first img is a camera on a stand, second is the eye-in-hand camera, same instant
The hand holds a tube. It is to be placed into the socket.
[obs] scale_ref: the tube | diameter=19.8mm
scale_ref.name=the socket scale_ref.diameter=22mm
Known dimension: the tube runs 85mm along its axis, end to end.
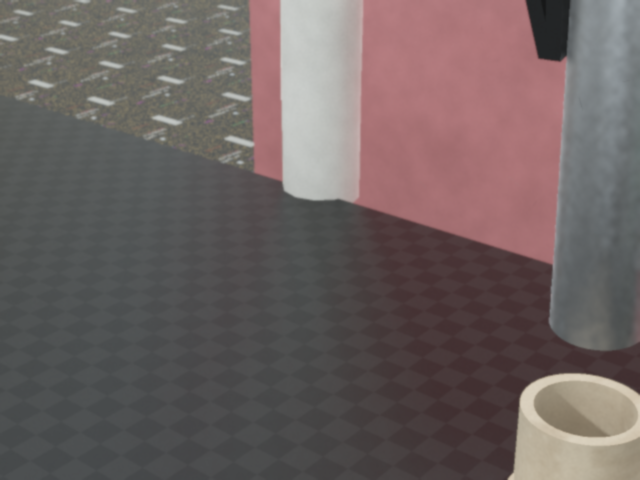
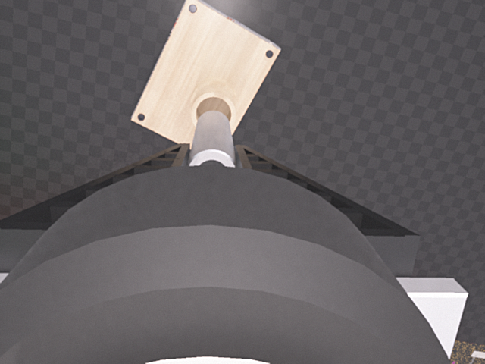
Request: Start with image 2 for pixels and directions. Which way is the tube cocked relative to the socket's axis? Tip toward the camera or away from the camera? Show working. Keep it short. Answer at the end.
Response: If it were straight, the tube would be seen about 17° from end-on
It's seen about 12° from end-on
Its rear end leans 17 - 12 = 5° toward the camera, so its tip points away from the camera
Answer: away
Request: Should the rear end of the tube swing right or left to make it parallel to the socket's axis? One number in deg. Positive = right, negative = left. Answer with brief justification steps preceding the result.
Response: Tip at [213, 127]
50 mm back along its center line: [212, 150]
If it were straight, that would be at [211, 158]
The difference has a component of 0.4 px right
At about 2.17 px/mm, that's 0.4 / 2.17 = 0.2 mm
Its rear end leans asin(0.2 / 50) = 0° that way
Answer: 0
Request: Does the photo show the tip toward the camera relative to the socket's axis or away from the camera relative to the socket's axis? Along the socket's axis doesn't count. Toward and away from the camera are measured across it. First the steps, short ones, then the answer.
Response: Image 2: tip at [213, 127], socket at [213, 114]
Image 1: tip at [597, 323], socket at [585, 407]
Let g be the gap along the axis, d the offset away from image 2's camera, and s the offset to the right in image 2
s ≈ 0.1 mm
In image 2 it looks 7.5 mm out along the axis: 0.26 g + 0.97 d = 7.5
In image 1 it looks 17.7 mm out along the axis: 0.84 g + 0.52 d + 0.13 s = 17.7
Solving: g = 19.5 mm, d = 2.5 mm
Answer: away
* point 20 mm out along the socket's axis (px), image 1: [594, 326]
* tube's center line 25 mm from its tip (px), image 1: [607, 217]
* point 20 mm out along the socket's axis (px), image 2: [213, 123]
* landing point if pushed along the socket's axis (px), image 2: [213, 118]
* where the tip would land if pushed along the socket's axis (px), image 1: [588, 401]
